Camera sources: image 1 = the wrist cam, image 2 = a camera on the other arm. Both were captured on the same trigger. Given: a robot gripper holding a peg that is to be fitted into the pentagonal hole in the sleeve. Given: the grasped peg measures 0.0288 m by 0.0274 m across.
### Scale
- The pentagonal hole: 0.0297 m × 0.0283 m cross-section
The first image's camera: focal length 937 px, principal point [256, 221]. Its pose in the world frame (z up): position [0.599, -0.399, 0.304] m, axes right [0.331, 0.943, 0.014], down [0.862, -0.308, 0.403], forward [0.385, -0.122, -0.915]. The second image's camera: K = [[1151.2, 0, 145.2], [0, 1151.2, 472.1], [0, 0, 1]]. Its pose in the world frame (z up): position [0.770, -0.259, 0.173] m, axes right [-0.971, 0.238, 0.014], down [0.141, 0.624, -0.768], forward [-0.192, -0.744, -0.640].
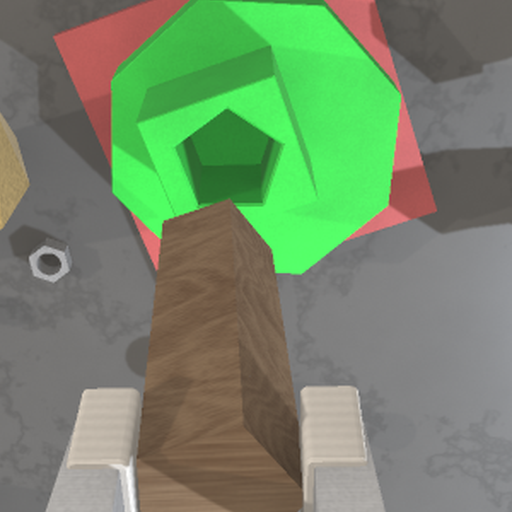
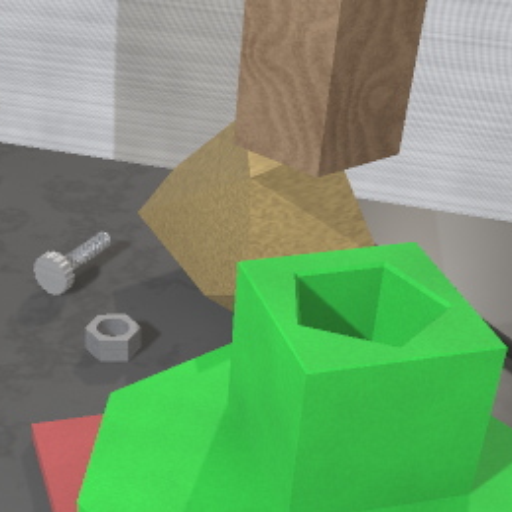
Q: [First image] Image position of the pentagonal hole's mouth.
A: [228, 162]

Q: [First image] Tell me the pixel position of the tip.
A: [212, 251]

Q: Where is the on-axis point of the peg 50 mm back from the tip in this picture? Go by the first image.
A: [214, 353]

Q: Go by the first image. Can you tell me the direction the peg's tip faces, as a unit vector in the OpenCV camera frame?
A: [-0.05, -0.39, 0.92]

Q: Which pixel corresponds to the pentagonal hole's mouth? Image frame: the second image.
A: [366, 300]

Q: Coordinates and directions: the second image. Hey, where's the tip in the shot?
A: [315, 137]

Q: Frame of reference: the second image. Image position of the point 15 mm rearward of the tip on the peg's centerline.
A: [325, 53]

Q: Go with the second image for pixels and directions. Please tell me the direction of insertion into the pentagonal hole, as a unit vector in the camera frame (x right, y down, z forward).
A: [-0.01, 0.77, 0.64]

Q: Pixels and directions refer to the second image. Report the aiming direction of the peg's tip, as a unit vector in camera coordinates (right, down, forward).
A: [-0.02, 0.75, 0.67]

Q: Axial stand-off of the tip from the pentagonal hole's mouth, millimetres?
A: 30.4 mm

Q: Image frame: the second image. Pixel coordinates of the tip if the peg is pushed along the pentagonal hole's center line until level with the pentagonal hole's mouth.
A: [298, 286]

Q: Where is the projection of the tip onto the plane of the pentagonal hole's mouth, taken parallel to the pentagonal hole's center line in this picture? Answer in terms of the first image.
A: [215, 205]

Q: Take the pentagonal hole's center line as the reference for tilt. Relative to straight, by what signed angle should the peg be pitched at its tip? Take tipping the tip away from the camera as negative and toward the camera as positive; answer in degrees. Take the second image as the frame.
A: +2°

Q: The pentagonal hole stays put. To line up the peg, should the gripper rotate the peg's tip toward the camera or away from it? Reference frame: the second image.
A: Rotate the tip 2° toward the camera.

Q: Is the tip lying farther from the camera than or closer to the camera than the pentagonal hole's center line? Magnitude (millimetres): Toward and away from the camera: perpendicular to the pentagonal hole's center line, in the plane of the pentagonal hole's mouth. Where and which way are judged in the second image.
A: Farther, 2.6 mm

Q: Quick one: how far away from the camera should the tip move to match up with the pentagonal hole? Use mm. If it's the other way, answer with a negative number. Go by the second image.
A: -2.6

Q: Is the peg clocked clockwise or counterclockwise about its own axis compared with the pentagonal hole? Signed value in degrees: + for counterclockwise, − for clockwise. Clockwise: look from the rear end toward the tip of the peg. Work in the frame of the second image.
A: -19

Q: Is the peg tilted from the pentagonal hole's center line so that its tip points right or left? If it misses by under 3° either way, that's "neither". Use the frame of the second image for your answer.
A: neither
